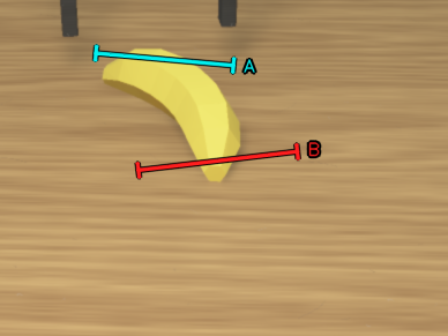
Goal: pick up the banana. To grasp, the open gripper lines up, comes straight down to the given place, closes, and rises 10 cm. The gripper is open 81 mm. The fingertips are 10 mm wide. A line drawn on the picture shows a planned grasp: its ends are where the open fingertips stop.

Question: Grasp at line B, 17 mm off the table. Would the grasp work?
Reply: No.
